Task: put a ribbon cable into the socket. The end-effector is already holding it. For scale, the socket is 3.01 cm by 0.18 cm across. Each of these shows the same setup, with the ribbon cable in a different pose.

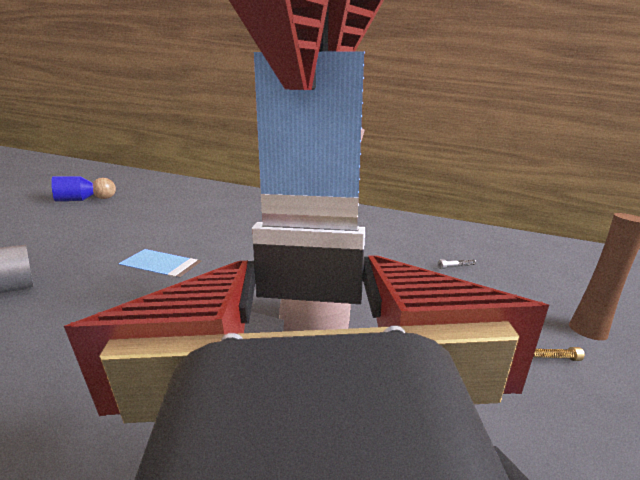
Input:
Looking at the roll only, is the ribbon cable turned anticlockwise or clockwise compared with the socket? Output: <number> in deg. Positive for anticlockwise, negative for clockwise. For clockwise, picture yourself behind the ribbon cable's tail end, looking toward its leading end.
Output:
0.0

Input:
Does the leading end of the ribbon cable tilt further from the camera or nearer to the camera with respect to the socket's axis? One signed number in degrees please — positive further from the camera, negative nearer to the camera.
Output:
0.1

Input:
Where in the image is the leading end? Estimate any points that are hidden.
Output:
(309, 227)

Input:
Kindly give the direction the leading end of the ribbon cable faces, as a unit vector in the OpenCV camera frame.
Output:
[0.00, 0.93, 0.37]

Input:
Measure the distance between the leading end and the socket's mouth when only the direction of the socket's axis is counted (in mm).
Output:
0.2 mm

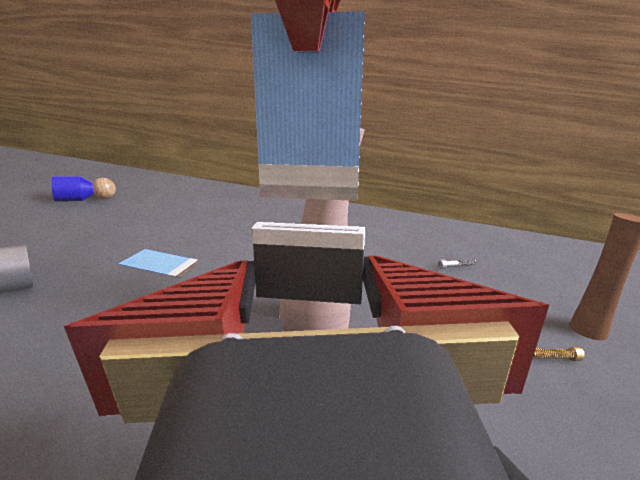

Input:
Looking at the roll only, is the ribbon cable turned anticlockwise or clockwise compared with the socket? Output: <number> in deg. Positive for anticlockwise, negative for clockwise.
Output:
0.0

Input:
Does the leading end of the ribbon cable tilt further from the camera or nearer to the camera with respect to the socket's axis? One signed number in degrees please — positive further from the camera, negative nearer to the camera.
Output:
0.0

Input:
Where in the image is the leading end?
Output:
(308, 198)

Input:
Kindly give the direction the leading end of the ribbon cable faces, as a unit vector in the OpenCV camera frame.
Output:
[0.00, 0.93, 0.36]

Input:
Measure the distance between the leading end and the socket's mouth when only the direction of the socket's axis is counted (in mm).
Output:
9.3 mm

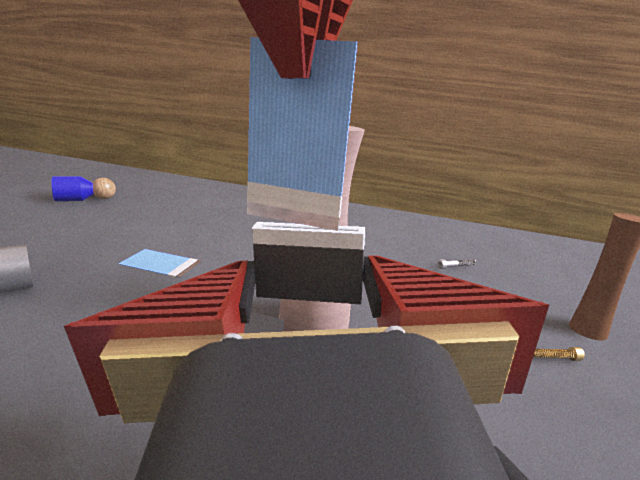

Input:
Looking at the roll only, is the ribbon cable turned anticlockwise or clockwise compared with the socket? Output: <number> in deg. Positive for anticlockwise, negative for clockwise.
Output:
-12.6

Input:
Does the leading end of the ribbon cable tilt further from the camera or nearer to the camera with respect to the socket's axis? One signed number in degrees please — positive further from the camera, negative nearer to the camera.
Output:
-1.4

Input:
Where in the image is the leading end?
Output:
(291, 221)

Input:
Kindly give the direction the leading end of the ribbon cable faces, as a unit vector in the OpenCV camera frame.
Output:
[-0.08, 0.94, 0.34]

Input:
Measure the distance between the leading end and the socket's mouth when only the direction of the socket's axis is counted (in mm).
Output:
3.1 mm

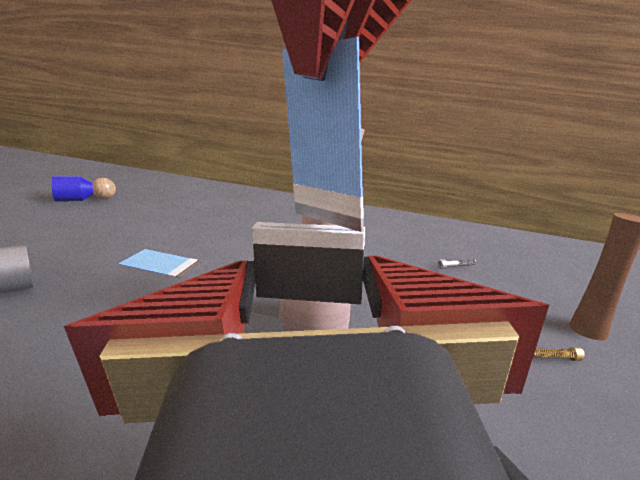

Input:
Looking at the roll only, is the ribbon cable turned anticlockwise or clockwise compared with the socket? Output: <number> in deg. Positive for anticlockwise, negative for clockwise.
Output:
-40.4

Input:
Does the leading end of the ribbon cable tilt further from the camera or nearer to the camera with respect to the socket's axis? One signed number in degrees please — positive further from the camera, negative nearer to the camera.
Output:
-0.5

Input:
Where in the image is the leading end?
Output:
(326, 221)

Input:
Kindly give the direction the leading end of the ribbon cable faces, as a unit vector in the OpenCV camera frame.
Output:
[0.06, 0.93, 0.36]

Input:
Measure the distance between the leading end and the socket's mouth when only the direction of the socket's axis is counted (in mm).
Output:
2.1 mm
